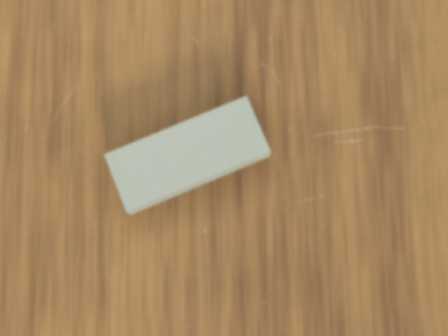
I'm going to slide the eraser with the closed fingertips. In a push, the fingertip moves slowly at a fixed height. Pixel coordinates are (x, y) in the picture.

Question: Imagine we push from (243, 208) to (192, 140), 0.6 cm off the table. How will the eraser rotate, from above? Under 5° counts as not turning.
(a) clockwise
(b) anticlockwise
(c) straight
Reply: b
